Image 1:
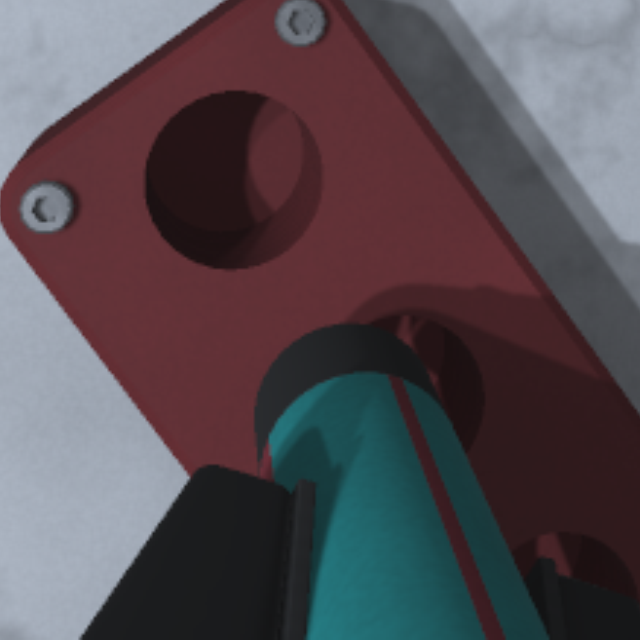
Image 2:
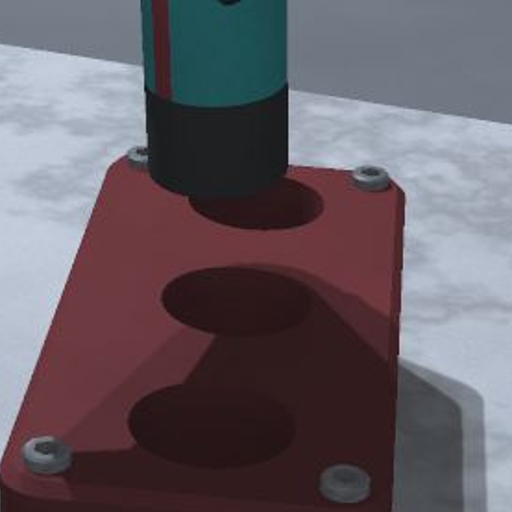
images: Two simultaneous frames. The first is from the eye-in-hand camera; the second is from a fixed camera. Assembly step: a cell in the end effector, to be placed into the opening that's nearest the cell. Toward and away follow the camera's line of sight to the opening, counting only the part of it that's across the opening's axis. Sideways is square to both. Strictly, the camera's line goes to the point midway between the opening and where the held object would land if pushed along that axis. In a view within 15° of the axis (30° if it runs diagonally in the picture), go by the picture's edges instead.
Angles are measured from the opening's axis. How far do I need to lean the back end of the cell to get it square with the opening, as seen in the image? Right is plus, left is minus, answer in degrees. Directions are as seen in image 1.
3°
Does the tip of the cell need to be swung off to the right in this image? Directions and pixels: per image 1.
No.
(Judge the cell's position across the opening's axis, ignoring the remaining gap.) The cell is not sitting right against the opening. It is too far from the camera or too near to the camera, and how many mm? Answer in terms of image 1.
Too near to the camera, by 8 mm.
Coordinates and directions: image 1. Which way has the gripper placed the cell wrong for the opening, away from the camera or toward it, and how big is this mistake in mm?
Toward the camera, 8 mm.
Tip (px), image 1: (344, 410)
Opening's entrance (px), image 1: (399, 403)
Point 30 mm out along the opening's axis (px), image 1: (460, 514)
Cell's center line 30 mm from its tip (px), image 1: (389, 573)
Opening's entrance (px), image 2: (236, 300)
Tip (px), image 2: (218, 169)
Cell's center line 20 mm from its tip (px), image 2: (214, 25)
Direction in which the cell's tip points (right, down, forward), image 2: [0.01, 0.83, 0.56]
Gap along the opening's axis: 14 mm
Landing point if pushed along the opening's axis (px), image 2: (212, 269)
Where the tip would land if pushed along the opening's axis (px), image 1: (326, 367)
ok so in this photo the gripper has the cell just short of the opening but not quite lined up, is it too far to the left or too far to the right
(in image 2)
too far to the left
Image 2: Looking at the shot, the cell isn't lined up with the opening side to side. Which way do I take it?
Right
